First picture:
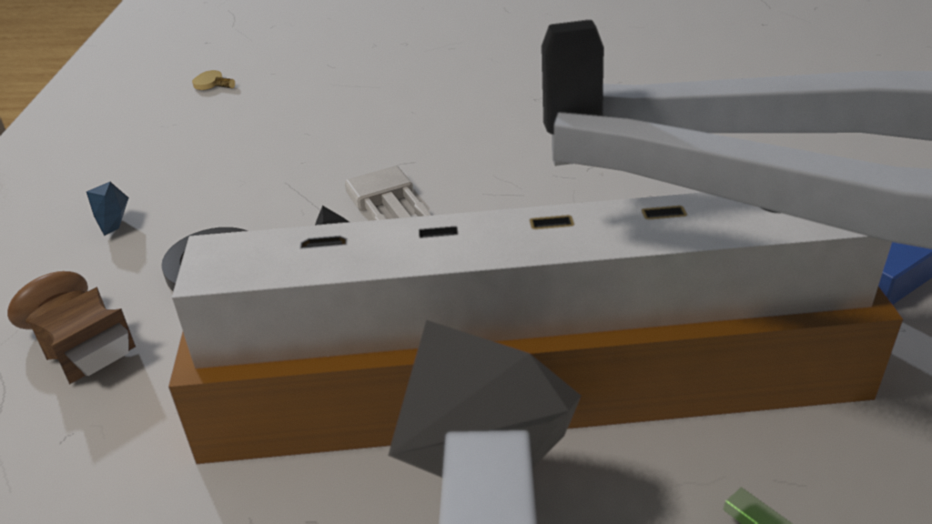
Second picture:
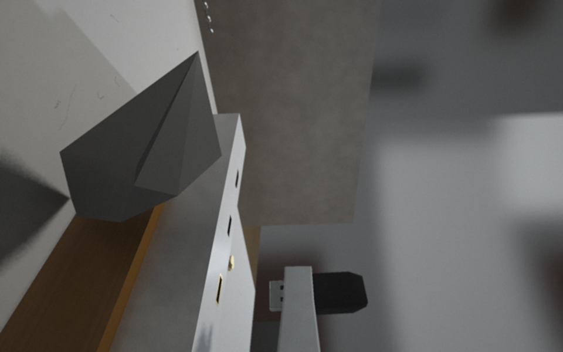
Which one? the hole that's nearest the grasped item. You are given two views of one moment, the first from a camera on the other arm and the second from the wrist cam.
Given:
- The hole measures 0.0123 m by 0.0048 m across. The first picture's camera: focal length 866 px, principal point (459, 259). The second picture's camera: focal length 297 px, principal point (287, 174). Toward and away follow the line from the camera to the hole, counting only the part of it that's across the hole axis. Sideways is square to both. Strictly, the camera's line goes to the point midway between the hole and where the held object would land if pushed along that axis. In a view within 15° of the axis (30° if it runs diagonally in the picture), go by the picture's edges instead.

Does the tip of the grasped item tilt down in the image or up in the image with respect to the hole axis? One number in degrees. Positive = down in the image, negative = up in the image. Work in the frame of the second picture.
2
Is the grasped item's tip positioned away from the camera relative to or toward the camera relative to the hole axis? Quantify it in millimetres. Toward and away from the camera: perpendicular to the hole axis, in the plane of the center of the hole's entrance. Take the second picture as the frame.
Toward, 5.6 mm
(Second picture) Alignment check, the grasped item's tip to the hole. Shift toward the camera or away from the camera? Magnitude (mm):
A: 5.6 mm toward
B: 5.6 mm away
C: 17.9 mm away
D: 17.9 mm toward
B
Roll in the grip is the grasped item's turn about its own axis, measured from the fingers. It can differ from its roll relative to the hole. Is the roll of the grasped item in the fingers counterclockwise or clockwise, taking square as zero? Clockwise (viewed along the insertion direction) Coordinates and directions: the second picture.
Counterclockwise
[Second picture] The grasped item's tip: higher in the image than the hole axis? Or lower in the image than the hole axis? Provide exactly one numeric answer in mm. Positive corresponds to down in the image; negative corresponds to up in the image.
3.4
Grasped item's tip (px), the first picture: (572, 160)
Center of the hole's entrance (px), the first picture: (551, 222)
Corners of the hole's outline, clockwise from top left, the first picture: (531, 219), (569, 216), (571, 224), (534, 228)
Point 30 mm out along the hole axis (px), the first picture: (553, 141)
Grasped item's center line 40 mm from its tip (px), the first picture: (572, 35)
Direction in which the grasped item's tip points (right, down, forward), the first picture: [0.08, 0.79, 0.60]
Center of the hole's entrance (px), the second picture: (219, 289)
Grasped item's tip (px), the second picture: (270, 296)
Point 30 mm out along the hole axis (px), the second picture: (281, 287)
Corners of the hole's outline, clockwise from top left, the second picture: (220, 275), (222, 279), (218, 304), (215, 300)
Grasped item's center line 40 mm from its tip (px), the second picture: (358, 291)
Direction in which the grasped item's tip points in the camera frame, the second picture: [-1.00, 0.05, 0.00]
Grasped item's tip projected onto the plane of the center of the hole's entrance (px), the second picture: (215, 297)
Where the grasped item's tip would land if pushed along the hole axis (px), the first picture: (570, 227)
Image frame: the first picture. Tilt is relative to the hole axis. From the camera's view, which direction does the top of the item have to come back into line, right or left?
Right
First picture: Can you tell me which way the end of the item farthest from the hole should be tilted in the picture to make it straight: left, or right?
Right
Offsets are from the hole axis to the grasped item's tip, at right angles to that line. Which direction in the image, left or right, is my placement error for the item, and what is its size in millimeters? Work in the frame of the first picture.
Right, 5.9 mm
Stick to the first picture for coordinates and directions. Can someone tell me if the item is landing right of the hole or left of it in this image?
It's landing right of it.
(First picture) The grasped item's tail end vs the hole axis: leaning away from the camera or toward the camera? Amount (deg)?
0 deg
